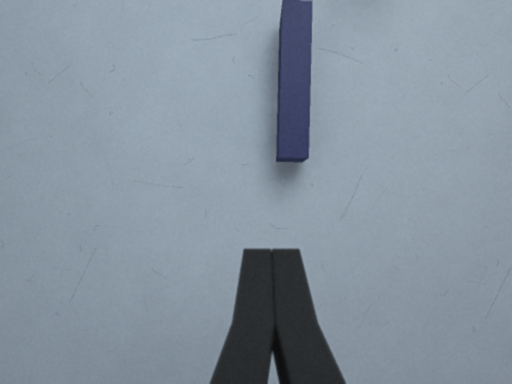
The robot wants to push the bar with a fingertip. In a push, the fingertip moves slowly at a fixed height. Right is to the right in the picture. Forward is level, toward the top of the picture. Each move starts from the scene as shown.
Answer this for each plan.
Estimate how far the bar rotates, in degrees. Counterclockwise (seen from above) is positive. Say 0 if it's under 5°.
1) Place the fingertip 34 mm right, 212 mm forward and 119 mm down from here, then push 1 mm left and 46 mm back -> 0
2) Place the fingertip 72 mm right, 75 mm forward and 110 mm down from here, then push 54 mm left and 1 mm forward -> -22
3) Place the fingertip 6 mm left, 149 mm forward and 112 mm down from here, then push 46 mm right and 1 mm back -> -34
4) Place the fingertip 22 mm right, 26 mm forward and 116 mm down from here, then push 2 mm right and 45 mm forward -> 0
